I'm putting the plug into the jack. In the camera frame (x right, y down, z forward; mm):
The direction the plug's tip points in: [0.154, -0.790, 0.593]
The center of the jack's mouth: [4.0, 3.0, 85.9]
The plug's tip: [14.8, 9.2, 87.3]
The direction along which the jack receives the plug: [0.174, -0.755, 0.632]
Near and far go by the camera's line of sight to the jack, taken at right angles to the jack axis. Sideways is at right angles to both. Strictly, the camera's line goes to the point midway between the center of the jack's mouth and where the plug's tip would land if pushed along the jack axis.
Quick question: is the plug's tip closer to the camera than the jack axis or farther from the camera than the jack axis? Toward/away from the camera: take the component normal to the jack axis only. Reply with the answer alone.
farther
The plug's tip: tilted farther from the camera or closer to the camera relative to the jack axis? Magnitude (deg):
closer, 3 degrees
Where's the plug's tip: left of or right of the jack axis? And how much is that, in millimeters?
right, 11.3 mm
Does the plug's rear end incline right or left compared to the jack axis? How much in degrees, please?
right, 1 degree
